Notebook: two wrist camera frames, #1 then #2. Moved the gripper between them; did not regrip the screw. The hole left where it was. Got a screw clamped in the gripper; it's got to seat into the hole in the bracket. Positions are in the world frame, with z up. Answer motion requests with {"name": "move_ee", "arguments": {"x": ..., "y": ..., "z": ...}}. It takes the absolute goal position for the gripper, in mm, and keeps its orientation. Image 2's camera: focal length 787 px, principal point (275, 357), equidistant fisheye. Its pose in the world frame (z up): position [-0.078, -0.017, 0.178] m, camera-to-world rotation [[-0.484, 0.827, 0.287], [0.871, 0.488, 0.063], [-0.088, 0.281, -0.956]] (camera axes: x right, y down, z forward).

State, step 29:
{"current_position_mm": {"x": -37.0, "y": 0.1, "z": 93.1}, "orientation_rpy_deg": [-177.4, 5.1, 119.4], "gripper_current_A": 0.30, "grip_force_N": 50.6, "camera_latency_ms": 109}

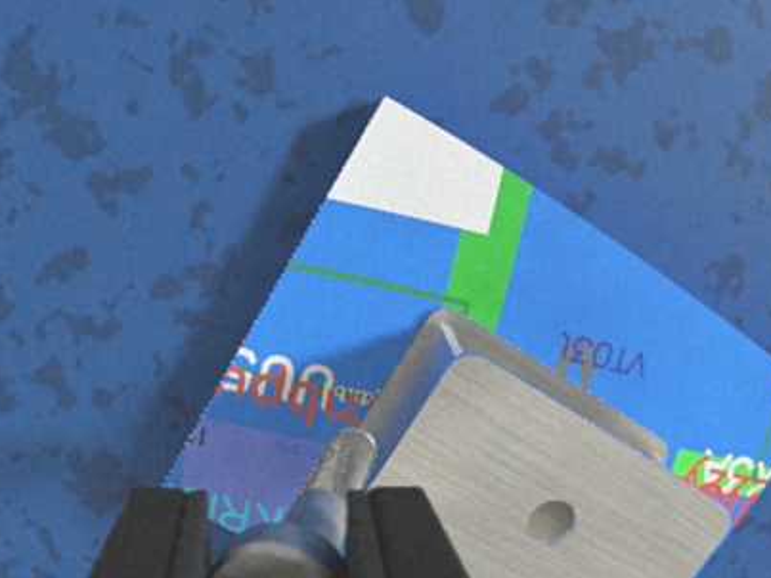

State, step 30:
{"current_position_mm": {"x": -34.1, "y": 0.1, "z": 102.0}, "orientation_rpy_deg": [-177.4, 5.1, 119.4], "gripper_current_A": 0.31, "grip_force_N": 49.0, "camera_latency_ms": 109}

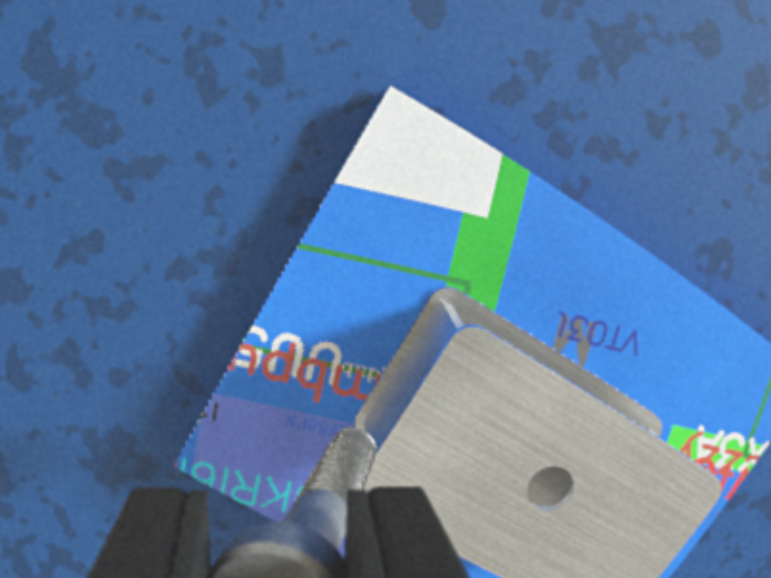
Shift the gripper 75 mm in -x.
{"name": "move_ee", "arguments": {"x": -109.1, "y": 0.1, "z": 102.0}}
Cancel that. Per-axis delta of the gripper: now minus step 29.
{"x": 2.9, "y": 0.0, "z": 8.9}
